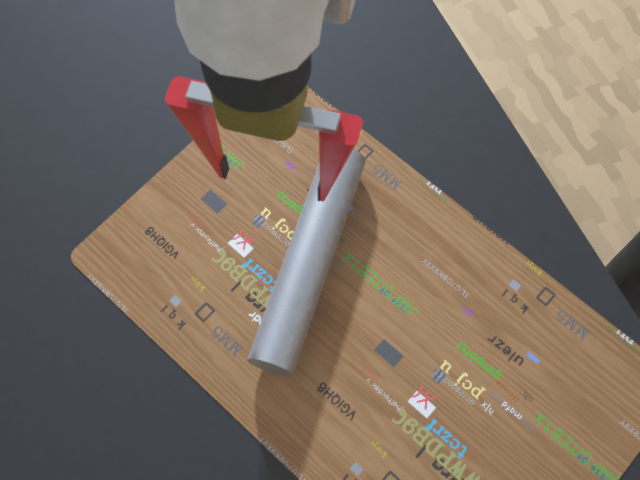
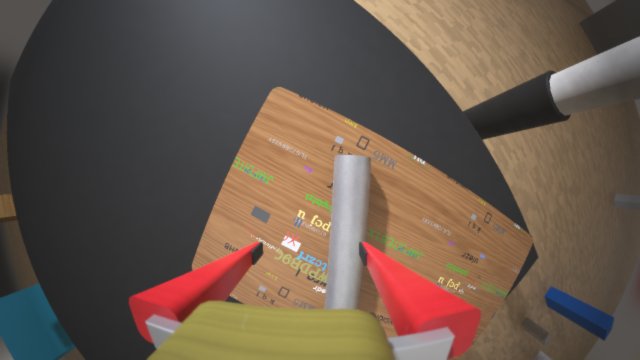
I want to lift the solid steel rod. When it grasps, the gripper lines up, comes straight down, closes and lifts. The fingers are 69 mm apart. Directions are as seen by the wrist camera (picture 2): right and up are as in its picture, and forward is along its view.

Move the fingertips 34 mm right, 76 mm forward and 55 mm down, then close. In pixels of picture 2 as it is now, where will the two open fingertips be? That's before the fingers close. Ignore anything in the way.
(313, 275) and (375, 273)

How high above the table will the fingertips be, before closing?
8 mm

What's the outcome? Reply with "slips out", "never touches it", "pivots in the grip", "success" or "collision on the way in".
pivots in the grip
